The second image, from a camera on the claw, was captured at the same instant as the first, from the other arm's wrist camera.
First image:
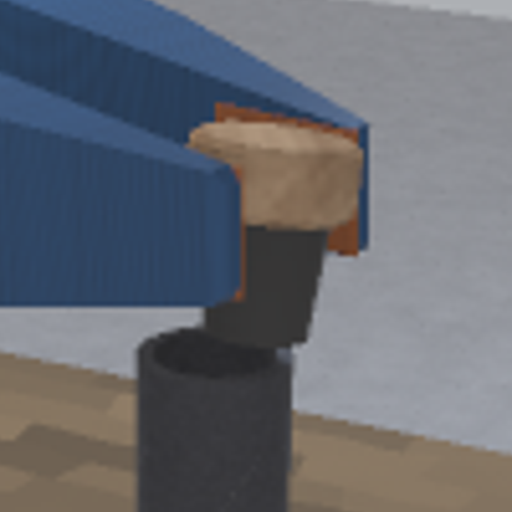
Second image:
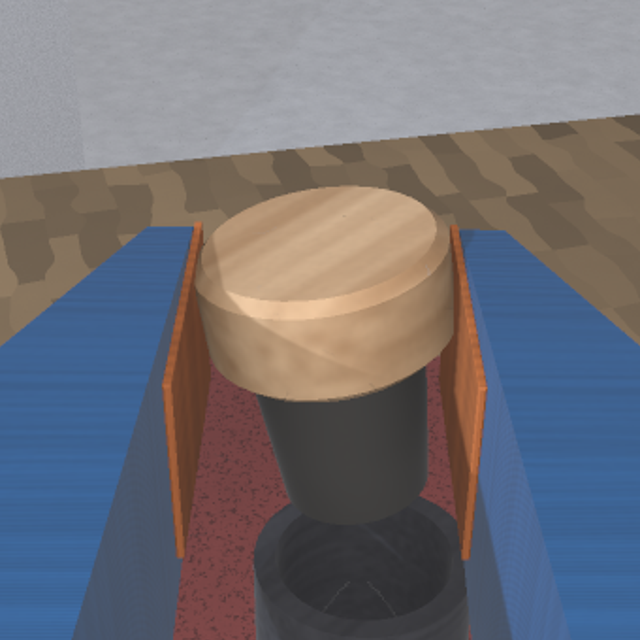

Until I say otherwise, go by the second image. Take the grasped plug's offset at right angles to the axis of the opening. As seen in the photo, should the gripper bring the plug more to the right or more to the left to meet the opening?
It should bring it more to the right.

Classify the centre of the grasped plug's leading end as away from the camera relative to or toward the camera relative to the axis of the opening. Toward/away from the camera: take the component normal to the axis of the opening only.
Away

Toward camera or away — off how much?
6.0 mm away from the camera.

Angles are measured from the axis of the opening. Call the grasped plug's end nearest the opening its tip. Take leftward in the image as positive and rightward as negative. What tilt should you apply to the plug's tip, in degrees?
8.5°

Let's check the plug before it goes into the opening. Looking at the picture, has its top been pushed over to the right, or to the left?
Left
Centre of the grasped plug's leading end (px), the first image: (254, 333)
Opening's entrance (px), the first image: (214, 353)
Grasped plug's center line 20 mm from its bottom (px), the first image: (272, 175)
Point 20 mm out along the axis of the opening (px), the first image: (216, 203)
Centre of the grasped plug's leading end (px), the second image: (356, 475)
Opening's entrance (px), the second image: (364, 555)
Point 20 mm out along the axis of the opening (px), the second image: (370, 370)
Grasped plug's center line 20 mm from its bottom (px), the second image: (326, 291)
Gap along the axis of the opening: 4.2 mm
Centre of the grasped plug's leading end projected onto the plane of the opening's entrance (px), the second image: (355, 511)
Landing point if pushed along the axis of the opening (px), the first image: (254, 364)

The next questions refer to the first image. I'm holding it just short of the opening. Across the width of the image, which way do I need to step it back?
To the left.

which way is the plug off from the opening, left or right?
right
